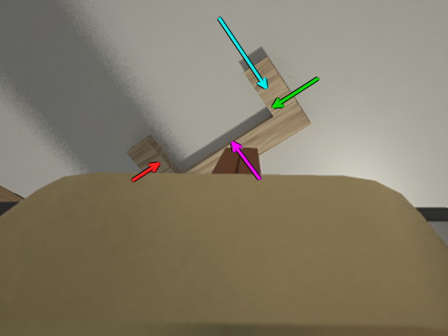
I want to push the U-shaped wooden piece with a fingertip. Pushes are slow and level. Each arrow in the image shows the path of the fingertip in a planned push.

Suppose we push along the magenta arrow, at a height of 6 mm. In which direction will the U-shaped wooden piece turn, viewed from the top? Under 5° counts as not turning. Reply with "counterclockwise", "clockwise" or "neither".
counterclockwise
